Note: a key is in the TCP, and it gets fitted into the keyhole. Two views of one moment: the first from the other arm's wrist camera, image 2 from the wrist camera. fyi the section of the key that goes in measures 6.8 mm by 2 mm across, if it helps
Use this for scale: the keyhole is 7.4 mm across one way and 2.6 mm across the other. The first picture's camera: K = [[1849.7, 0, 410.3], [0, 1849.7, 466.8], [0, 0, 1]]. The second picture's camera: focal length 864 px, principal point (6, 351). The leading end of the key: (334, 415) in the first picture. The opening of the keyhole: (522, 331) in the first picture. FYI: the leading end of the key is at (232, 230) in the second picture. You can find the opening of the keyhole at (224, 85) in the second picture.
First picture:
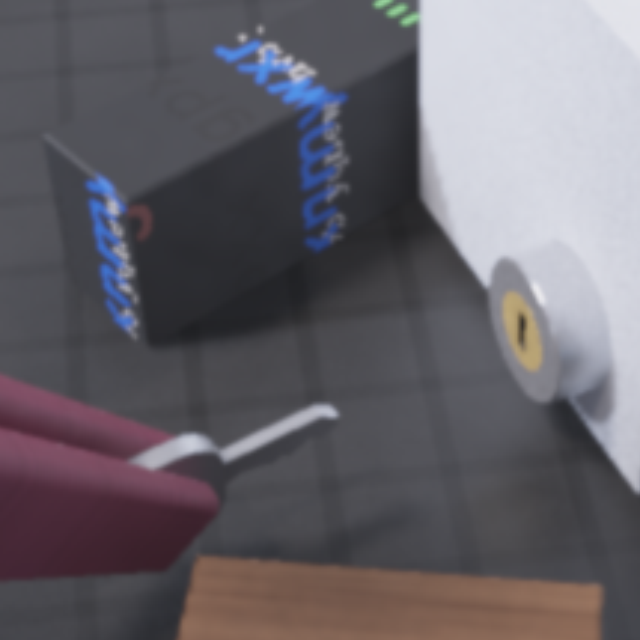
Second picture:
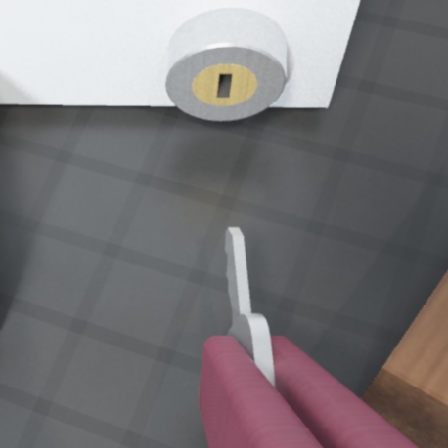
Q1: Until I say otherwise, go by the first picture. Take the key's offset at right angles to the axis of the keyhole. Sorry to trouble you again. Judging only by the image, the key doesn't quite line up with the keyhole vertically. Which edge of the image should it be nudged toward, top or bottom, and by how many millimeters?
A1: Top, 3 mm
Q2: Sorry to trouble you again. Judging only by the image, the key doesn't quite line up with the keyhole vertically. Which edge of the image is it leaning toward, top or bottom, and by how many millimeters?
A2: Bottom, 3 mm
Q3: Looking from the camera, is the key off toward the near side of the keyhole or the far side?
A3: Near side
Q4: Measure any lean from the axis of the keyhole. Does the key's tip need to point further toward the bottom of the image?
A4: Yes
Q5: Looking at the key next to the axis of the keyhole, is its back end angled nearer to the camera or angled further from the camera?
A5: Nearer
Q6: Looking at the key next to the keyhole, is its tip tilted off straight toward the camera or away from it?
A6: Its tip is tilted off away from the camera.
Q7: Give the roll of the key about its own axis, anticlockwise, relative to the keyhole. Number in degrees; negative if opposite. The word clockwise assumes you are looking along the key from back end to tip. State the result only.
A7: -9
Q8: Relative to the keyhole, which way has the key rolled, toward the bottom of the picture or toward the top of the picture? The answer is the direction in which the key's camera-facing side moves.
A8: Down
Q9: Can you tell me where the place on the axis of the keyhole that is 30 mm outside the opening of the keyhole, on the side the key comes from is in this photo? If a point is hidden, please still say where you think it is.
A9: (342, 390)
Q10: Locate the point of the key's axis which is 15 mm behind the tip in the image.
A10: (246, 458)
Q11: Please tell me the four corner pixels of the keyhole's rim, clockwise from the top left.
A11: (519, 308), (527, 318), (525, 354), (517, 343)
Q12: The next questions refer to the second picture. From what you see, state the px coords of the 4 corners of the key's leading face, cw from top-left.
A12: (228, 227), (238, 227), (235, 233), (225, 232)
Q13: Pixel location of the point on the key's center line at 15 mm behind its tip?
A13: (239, 303)
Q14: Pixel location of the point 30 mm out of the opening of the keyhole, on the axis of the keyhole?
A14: (218, 214)
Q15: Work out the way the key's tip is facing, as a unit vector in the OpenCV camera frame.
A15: [0.00, -0.94, 0.34]
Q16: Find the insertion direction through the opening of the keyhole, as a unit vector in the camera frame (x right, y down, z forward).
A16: [0.13, -0.92, 0.36]
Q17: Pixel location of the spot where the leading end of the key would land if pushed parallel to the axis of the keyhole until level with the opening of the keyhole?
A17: (237, 91)
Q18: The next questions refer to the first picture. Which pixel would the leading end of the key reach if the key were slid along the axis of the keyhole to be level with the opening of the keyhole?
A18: (530, 350)
